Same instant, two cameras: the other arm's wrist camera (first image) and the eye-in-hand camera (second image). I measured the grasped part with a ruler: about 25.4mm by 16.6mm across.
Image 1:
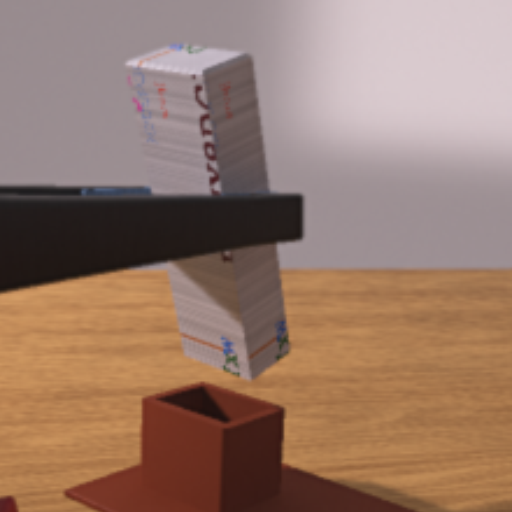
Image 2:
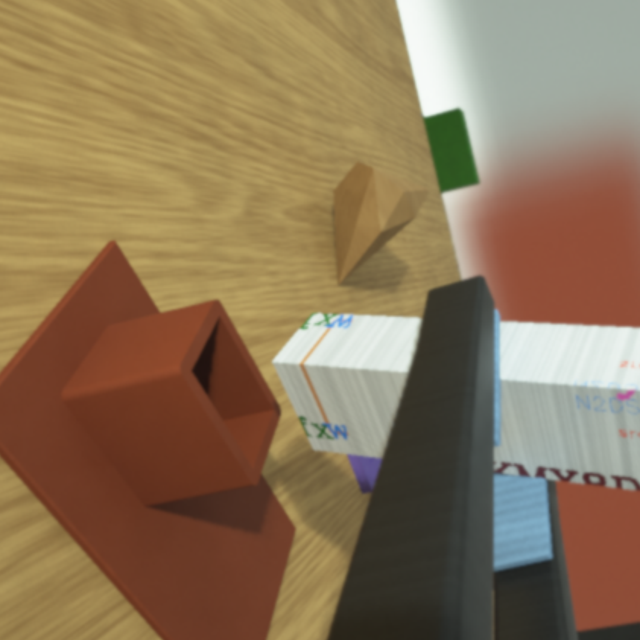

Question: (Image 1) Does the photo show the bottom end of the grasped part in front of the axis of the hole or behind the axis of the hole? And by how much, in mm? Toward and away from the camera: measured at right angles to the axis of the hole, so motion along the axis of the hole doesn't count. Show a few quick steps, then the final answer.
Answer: Image 1: leading end at (237, 356), hole at (213, 403)
Image 2: leading end at (309, 381), hole at (236, 392)
Let g be the gap along the axis, d the offset away from image 1's camera, and s the offset to the right in image 1
s ≈ 6.3 mm
In image 1 it looks 13.4 mm out along the axis: 0.95 g + 0.32 d = 13.4
In image 2 it looks 1.2 mm across the axis (down is positive): -0.98 d + 0.21 s = 1.2
Solving: g = 14.1 mm, d = 0.1 mm
So: behind, 0.1 mm

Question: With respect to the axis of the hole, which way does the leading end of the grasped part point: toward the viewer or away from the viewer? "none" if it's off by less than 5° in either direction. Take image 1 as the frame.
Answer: away

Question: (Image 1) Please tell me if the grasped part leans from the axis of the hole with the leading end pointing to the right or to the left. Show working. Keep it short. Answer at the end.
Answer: Leading end at (237, 356)
50 mm back along its center line: (210, 191)
If it were straight, that would be at (244, 177)
The difference has a component of 33.7 px to the left
At about 3.85 px/mm, that's 33.7 / 3.85 = 8.8 mm
Its rear end leans asin(8.8 / 50) = 10° that way, so its leading end points to the right
So: right
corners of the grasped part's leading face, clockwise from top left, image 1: (189, 357), (224, 333), (285, 355), (251, 381)
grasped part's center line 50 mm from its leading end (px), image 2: (521, 399)
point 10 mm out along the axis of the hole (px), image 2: (278, 382)
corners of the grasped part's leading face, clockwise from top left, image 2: (308, 319), (341, 398), (310, 443), (272, 362)
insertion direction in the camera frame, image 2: [-0.96, 0.21, 0.16]
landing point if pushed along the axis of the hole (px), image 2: (250, 394)
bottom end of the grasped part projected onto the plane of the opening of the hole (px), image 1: (235, 403)
